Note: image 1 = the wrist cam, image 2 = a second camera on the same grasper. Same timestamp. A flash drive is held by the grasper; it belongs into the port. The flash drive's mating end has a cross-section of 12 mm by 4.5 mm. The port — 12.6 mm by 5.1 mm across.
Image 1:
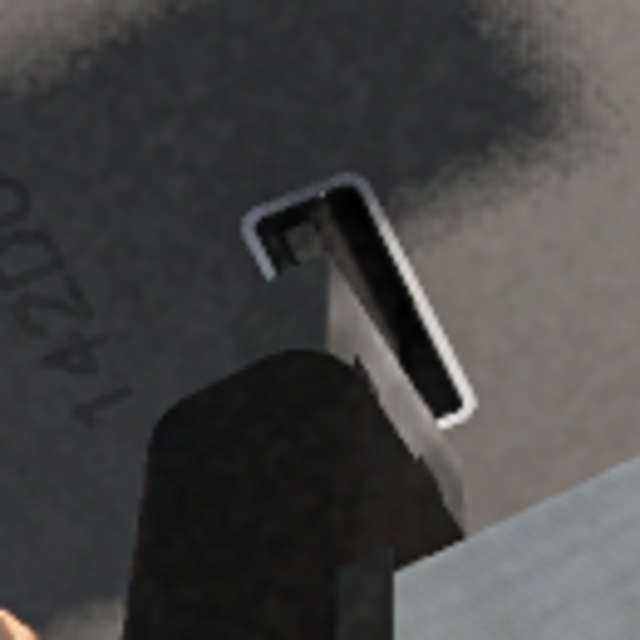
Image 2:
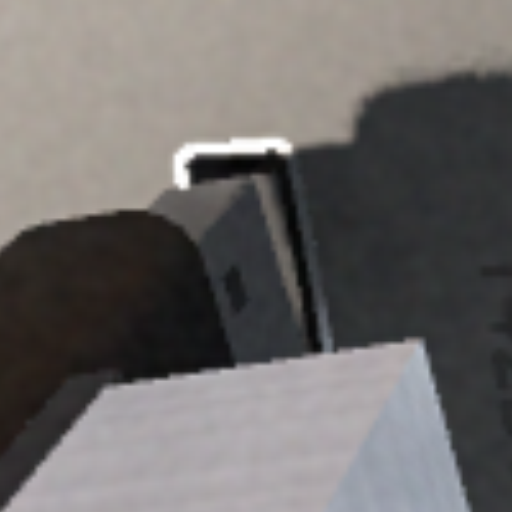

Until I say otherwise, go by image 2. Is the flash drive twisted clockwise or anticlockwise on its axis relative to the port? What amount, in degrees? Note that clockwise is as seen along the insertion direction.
Anticlockwise, 5°

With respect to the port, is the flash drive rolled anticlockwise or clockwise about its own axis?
Anticlockwise

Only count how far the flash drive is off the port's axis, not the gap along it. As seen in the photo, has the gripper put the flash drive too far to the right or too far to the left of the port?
It has put it too far to the right.

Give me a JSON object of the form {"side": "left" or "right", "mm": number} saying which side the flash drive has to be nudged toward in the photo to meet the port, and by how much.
{"side": "left", "mm": 0.6}
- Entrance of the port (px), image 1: [360, 315]
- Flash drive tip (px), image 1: [350, 379]
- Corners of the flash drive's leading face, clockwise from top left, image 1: [234, 294], [326, 247], [463, 461], [372, 505]
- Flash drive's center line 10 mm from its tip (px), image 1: [350, 523]
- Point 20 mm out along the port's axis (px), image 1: [362, 612]
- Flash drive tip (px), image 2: [243, 299]
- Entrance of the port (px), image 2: [257, 273]
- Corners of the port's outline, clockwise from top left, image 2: [182, 155], [285, 147], [330, 387], [231, 393]
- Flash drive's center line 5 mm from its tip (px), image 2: [208, 344]
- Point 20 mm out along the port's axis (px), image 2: [106, 470]
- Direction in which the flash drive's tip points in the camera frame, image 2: [0.08, -0.33, 0.94]
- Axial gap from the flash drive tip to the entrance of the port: 4.0 mm
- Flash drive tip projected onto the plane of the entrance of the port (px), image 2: [269, 265]
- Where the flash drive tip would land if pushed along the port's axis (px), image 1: [350, 328]

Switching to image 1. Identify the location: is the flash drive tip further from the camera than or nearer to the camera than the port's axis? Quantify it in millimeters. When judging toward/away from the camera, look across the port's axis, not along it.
Further, 0.6 mm

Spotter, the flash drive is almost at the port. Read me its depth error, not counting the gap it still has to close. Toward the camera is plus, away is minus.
-0.6 mm
